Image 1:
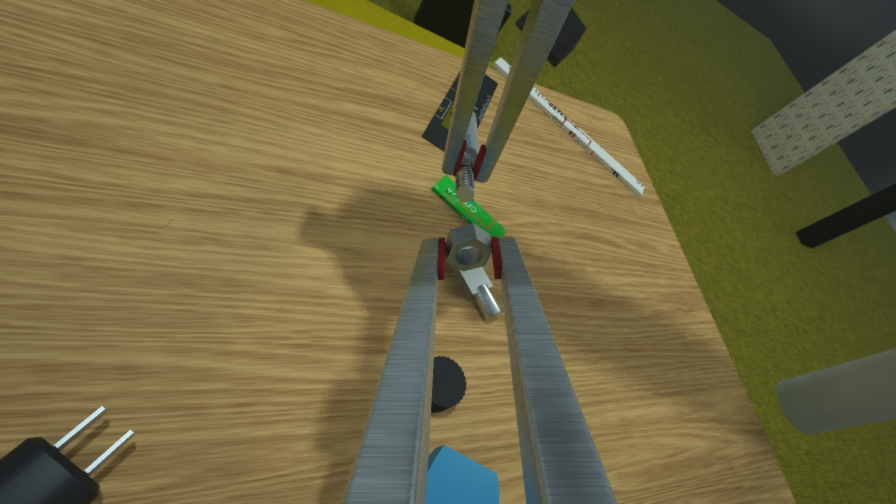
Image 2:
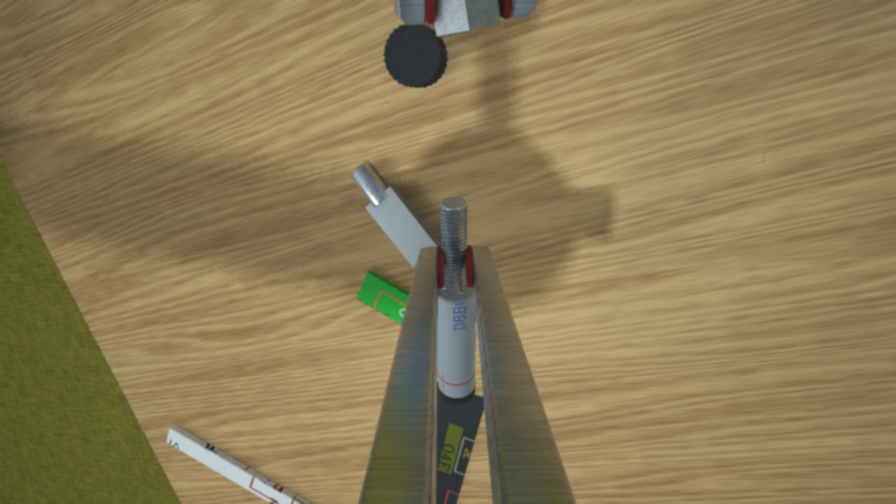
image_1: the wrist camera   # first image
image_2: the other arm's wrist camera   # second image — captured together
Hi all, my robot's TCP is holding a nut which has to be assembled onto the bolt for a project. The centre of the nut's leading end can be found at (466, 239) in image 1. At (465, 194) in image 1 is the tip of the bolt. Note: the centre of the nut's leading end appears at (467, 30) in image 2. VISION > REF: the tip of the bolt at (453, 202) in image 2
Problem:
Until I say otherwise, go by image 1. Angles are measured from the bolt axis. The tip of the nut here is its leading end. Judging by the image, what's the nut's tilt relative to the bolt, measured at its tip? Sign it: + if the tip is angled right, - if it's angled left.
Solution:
-7°
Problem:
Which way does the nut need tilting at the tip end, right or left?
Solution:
Right
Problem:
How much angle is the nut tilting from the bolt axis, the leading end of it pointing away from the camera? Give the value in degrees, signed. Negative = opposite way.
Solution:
-9
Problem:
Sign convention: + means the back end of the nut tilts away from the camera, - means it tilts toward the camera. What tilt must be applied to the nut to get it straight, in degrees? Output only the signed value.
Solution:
-9
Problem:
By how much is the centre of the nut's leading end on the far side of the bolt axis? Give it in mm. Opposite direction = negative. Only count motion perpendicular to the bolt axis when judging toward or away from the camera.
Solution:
-12
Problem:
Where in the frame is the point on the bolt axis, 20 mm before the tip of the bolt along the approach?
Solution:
(465, 223)
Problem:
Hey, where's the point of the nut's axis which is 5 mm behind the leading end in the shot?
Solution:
(468, 251)
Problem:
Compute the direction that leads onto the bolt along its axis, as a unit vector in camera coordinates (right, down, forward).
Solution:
[0.02, -0.62, 0.78]
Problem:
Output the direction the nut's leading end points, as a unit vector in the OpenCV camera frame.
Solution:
[-0.11, -0.74, 0.67]
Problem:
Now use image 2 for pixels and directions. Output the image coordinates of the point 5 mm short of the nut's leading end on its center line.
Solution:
(463, 3)
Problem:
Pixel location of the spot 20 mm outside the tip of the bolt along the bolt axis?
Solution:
(452, 133)
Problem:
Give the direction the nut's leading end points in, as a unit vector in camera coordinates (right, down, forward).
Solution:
[0.18, 0.87, 0.45]
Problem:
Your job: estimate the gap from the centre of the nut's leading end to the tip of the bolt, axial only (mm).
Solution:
46 mm
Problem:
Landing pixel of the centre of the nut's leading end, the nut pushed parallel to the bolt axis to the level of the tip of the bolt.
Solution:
(467, 222)
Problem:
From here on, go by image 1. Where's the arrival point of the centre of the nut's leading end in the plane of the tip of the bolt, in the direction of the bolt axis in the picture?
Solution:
(464, 169)
